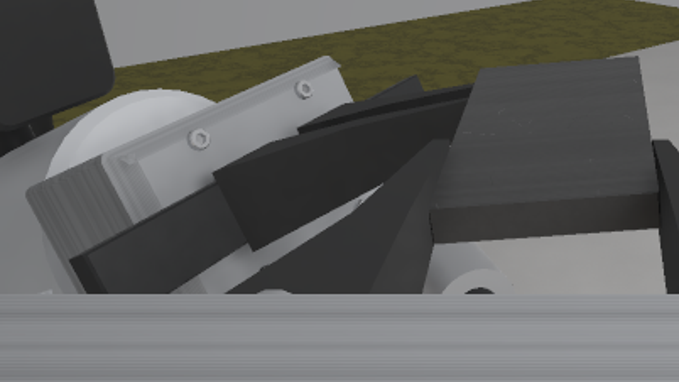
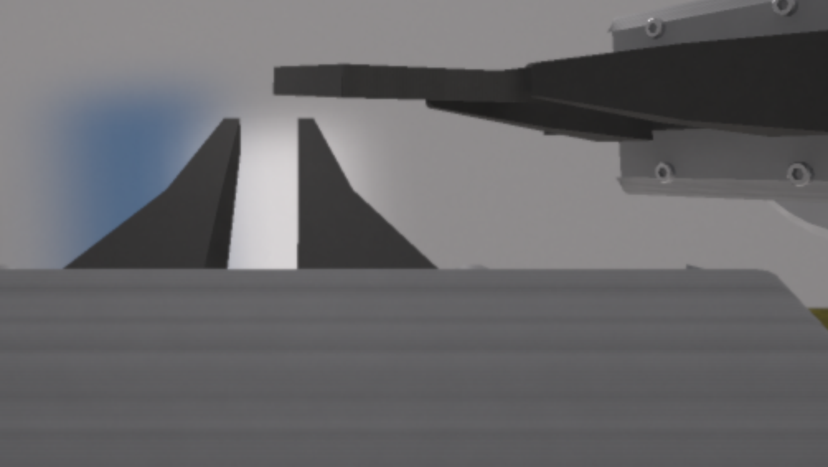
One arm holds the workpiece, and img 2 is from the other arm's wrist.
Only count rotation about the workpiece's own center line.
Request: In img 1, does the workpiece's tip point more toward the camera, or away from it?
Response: Away

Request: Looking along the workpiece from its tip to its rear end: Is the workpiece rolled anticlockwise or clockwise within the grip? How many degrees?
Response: Clockwise, 5°

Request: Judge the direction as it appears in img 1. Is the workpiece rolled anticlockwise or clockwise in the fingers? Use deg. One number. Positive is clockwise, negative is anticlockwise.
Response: -5

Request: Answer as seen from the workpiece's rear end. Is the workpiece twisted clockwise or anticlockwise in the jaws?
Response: Anticlockwise

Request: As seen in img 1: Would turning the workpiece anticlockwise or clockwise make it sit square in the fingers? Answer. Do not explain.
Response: Clockwise
